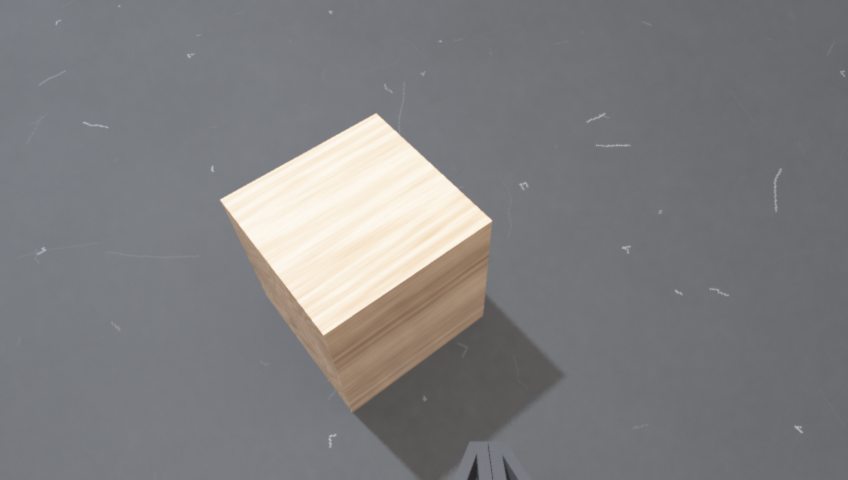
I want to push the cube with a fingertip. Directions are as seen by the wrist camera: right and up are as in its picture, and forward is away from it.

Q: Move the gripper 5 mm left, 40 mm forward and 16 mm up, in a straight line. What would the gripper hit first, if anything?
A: Nothing

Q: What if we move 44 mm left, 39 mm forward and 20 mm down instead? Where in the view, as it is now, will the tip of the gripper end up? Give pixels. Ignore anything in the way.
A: (335, 473)
